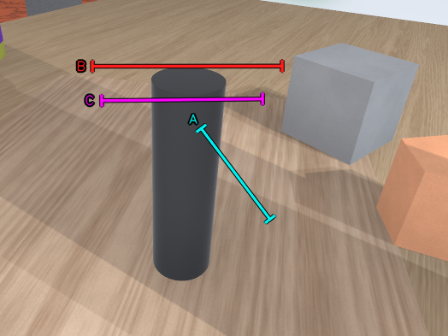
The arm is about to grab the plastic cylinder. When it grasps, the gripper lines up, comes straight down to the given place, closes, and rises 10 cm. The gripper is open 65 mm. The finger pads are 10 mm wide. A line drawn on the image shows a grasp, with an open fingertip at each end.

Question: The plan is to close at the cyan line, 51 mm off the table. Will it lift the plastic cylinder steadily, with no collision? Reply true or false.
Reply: false
